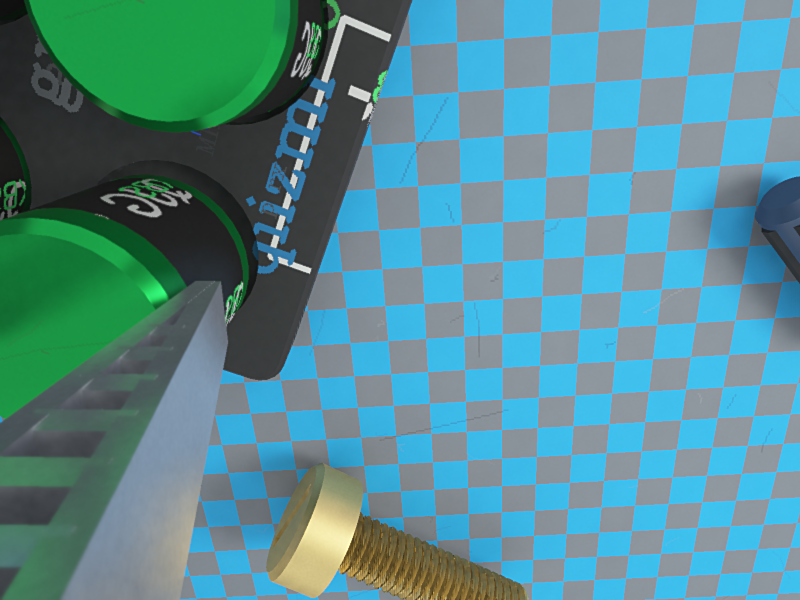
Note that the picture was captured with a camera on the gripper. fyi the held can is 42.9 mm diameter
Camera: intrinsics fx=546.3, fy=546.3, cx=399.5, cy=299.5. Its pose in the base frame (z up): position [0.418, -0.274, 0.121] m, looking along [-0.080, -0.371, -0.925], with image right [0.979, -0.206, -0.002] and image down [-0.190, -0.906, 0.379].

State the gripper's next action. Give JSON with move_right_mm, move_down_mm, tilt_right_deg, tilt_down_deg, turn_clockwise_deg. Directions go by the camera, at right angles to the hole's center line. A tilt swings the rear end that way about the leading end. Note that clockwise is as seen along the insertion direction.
{"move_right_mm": -1.5, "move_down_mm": -0.2, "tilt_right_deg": 0, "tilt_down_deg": 0, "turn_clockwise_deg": 0}
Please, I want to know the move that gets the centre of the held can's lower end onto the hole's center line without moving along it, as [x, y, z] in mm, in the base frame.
[-1.4, 0.5, 0.0]
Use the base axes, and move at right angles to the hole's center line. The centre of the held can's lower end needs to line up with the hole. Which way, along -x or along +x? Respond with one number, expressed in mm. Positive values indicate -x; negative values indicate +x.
1.4
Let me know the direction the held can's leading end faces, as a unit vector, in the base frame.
[0.00, 0.00, -1.00]
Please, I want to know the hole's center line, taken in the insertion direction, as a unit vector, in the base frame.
[0.00, 0.00, -1.00]
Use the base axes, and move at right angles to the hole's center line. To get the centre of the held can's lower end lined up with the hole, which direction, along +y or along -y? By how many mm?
0.5 mm +y
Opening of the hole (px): (169, 250)
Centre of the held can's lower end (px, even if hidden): (163, 261)
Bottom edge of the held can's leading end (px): (175, 332)
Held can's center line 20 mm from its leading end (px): (125, 290)
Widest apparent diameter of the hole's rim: 190 px
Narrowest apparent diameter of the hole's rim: 160 px
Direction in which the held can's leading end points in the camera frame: [0.00, -0.38, 0.93]
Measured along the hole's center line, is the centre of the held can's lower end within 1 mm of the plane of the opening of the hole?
No
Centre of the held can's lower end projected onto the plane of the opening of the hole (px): (175, 251)
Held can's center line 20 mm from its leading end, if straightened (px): (125, 290)
